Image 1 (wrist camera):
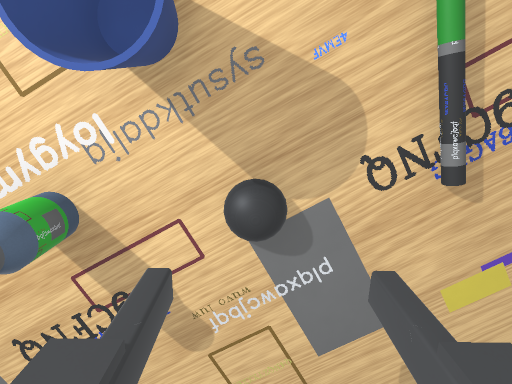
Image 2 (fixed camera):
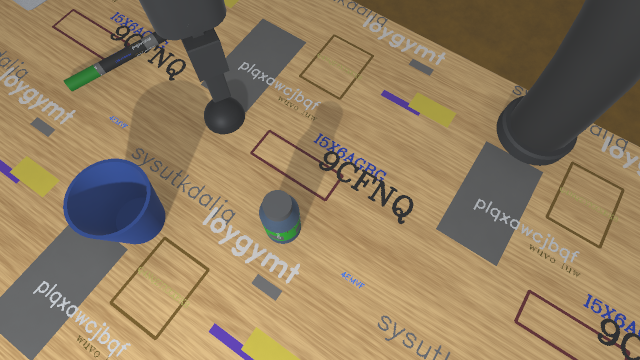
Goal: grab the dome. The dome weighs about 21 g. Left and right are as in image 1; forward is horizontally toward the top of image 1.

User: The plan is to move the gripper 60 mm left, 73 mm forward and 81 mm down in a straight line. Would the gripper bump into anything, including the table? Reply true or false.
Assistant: false
